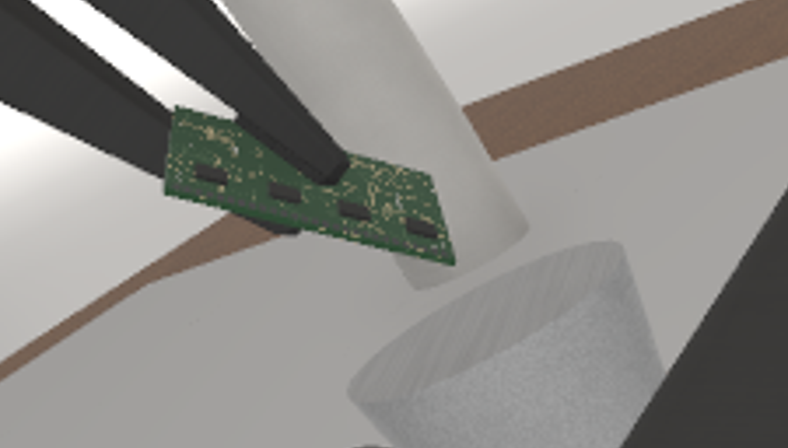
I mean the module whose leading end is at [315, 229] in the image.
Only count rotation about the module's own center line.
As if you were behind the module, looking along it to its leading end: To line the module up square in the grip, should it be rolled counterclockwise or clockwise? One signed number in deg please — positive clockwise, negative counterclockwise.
-15.4
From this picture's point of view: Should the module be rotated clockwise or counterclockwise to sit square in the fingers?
clockwise
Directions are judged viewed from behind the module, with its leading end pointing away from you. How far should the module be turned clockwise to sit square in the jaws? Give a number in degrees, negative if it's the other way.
-15.4
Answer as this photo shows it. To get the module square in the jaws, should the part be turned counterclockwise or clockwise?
clockwise
